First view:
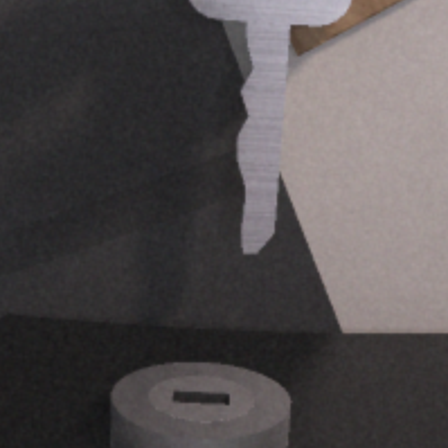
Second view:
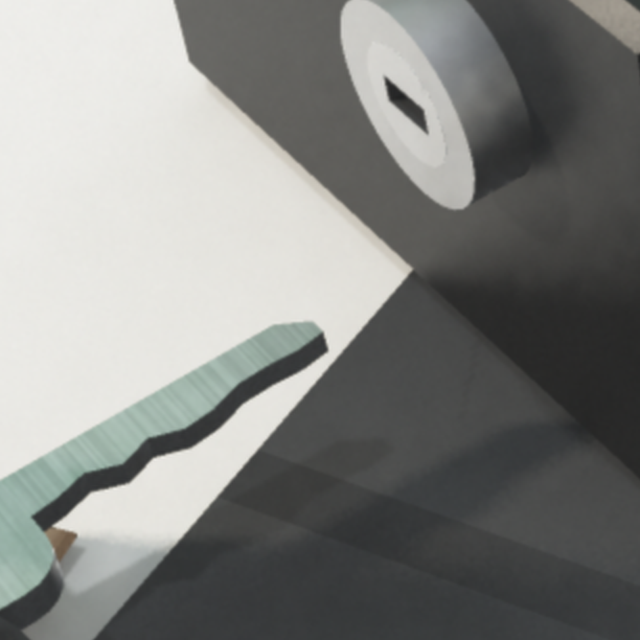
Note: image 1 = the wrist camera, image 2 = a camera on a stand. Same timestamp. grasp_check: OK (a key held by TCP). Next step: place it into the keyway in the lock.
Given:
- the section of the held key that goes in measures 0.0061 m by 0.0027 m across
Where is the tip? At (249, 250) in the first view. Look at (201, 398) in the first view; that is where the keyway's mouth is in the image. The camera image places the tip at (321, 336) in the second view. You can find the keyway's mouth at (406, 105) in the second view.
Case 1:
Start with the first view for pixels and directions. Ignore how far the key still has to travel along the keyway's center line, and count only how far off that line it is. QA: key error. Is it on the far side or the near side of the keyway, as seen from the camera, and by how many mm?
Far side, 26 mm
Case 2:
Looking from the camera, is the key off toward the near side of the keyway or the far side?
Far side
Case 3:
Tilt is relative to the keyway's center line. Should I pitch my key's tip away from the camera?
Yes.
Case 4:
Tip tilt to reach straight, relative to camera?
2° away from the camera.
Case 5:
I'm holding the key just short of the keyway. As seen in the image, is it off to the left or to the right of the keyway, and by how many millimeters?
To the right, 5 mm
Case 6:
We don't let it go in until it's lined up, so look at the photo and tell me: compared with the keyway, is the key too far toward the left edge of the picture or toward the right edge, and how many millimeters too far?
Toward the right edge, 5 mm
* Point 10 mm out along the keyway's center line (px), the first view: (205, 319)
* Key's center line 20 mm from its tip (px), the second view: (130, 445)
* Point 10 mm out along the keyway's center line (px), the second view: (309, 156)
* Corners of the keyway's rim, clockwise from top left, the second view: (383, 73), (424, 109), (429, 136), (388, 100)
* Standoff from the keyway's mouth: 10 mm
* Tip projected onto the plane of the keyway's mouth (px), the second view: (415, 283)
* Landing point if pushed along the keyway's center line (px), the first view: (245, 320)
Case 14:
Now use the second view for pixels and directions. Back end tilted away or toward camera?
away
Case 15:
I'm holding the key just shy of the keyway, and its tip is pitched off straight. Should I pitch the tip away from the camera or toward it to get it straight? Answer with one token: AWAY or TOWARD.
AWAY
